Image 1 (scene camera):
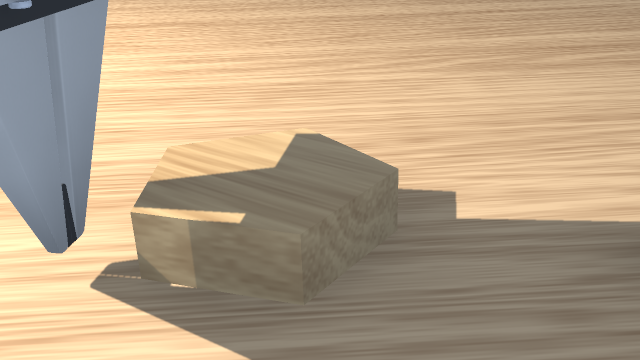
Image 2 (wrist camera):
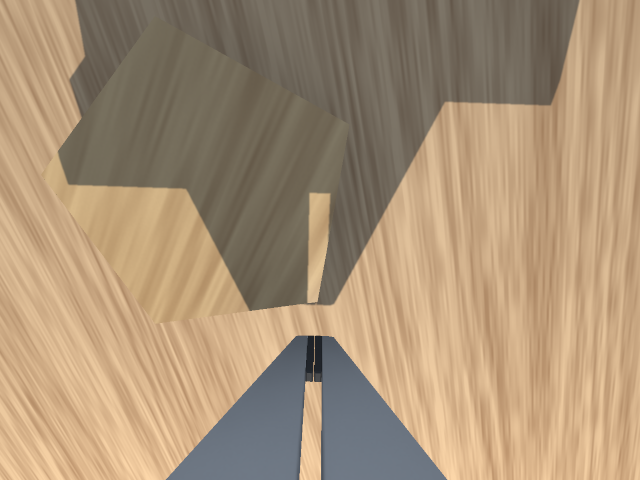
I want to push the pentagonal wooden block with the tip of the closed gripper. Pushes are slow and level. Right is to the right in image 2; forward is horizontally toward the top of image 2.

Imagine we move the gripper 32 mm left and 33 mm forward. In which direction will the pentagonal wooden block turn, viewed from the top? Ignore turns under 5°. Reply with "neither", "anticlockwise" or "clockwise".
clockwise

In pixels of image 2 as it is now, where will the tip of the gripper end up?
[218, 256]
